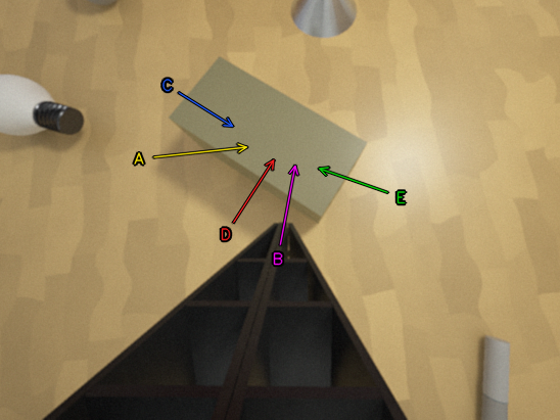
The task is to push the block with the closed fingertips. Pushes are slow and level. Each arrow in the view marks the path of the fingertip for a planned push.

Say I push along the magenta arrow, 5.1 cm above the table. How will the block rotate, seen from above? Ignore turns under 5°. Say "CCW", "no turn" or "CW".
CCW

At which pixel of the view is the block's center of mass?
(272, 146)

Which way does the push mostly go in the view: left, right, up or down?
up

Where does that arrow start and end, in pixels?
From (280, 244) to (295, 165)
